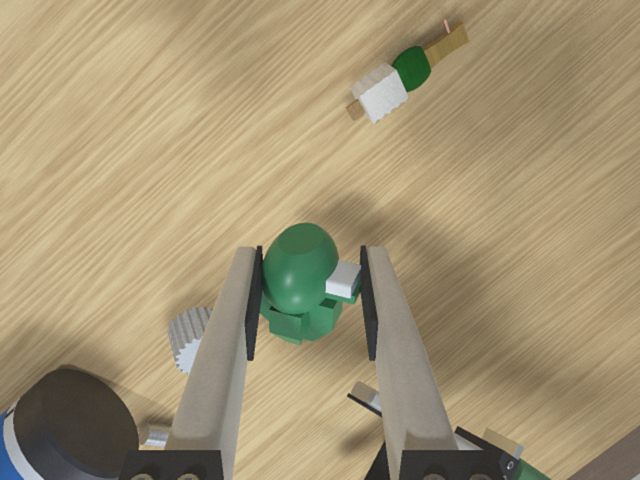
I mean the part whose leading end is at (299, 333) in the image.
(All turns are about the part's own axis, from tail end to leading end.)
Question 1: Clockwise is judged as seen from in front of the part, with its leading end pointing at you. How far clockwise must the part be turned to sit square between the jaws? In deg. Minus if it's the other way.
21
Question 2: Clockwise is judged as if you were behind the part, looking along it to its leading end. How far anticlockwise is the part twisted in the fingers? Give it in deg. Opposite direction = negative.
-21
